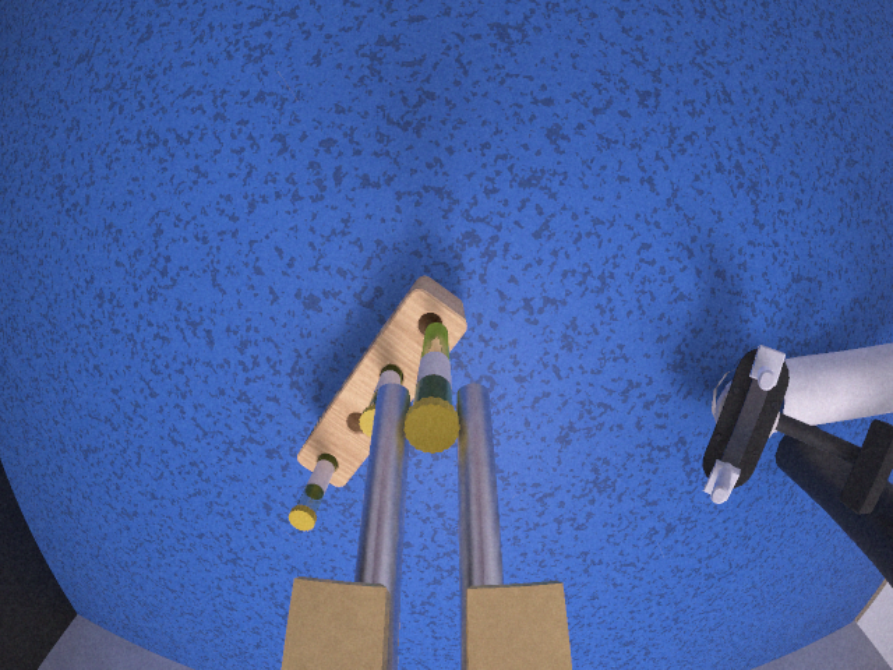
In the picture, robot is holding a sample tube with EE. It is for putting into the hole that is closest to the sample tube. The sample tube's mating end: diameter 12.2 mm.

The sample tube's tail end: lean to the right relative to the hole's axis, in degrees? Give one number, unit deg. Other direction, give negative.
1
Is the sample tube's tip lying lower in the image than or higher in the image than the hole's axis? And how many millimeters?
0 mm
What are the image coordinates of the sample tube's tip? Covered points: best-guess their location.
(436, 333)
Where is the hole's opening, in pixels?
(430, 325)
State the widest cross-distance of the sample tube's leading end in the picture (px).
21
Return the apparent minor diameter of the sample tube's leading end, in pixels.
20
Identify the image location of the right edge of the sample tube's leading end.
(447, 333)
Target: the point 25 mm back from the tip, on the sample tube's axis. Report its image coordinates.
(435, 346)
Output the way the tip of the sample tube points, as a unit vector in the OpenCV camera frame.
[-0.01, -0.24, 0.97]
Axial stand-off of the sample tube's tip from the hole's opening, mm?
Hard to tell from nearly end-on: about 12 to 37 mm. A look from the side would help.
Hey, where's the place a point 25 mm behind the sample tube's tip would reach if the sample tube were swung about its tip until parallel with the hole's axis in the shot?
(435, 347)
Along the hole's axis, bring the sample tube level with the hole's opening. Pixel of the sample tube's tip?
(437, 324)
